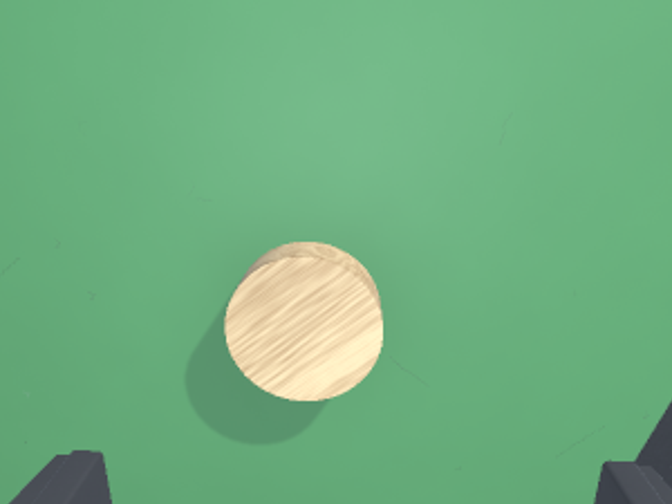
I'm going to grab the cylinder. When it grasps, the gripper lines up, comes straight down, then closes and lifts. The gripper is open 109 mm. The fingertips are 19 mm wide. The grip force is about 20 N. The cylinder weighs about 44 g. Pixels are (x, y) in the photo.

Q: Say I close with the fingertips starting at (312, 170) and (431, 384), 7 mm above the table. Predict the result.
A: It slips out as the fingers close.
